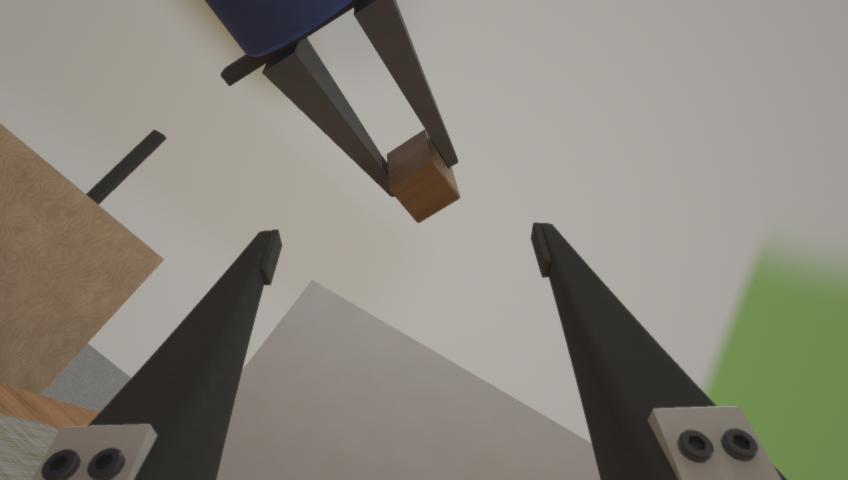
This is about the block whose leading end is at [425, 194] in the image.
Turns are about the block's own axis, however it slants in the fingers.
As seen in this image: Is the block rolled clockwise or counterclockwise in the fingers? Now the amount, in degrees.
Counterclockwise, 5 deg
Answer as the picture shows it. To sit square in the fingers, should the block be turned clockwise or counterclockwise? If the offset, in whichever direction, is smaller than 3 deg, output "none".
Clockwise
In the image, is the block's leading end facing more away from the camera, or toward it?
Toward
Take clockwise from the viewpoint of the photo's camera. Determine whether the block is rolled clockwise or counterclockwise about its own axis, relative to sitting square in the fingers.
Counterclockwise
